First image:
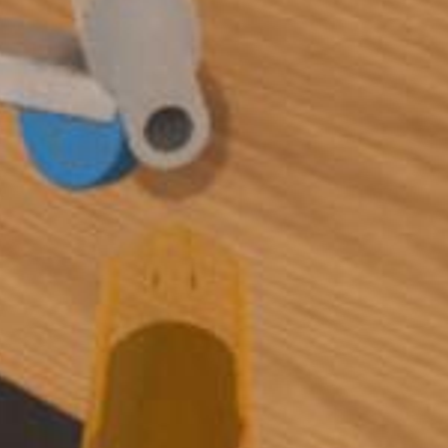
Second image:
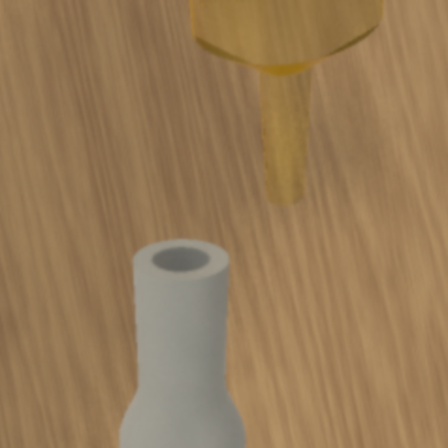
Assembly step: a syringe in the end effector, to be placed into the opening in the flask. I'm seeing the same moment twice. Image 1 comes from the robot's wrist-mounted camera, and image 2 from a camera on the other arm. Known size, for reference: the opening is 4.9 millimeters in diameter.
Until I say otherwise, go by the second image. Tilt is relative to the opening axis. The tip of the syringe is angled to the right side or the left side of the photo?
It is angled to the right side.
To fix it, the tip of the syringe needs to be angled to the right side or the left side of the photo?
It needs to be angled to the left side.
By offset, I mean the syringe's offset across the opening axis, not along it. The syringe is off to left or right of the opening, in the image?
Right
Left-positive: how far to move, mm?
8.5 mm
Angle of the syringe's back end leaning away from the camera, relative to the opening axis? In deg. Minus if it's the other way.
-12
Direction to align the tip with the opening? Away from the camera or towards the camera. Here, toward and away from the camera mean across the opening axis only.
towards
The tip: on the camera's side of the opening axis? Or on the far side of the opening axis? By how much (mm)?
3.6 mm to the far side
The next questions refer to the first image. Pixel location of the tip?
[176, 235]
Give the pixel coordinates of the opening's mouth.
[168, 129]
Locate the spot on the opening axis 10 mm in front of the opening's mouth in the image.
[184, 182]
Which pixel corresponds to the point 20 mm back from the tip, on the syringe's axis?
[172, 327]
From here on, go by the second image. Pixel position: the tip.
[285, 195]
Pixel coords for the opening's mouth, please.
[180, 259]
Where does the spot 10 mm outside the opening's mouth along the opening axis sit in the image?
[179, 131]
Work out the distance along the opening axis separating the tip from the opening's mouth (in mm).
4.0
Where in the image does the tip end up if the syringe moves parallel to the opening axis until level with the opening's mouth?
[281, 242]
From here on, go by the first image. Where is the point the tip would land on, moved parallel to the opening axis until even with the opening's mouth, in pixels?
[170, 214]
